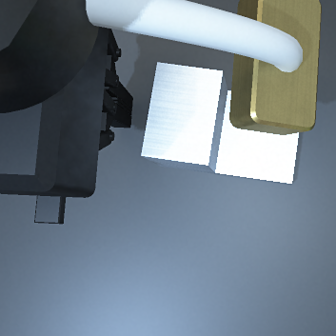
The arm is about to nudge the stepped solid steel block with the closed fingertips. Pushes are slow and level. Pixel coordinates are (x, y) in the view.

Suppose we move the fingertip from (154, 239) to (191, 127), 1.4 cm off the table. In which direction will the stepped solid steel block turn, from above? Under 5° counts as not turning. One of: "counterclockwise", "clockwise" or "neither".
clockwise
